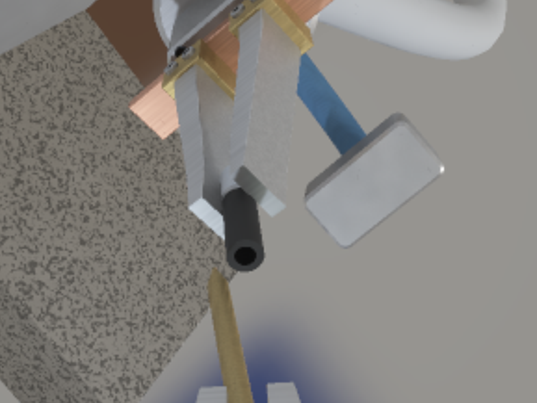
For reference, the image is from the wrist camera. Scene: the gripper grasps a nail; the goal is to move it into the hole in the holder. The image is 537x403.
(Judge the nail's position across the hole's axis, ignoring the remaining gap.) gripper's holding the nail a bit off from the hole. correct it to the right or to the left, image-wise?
to the right

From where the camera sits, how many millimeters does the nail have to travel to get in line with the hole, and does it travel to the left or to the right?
6.6 mm, to the right

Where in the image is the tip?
[214, 268]

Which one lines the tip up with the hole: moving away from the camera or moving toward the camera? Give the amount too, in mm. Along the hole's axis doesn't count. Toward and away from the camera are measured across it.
toward, 2.1 mm

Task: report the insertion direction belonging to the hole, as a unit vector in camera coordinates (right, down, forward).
[-0.10, -0.45, 0.89]

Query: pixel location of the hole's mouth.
[245, 256]

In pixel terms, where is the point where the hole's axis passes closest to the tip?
[245, 256]

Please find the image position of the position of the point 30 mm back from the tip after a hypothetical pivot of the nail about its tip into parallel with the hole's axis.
[218, 366]

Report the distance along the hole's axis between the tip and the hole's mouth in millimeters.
0.3 mm

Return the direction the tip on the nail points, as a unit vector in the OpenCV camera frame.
[-0.18, -0.43, 0.88]

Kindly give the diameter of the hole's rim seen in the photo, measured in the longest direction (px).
23 px

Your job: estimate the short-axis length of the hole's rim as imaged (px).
19 px

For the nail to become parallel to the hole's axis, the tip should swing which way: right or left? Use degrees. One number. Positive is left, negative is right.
-4.6

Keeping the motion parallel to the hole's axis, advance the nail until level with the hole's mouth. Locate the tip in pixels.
[214, 267]
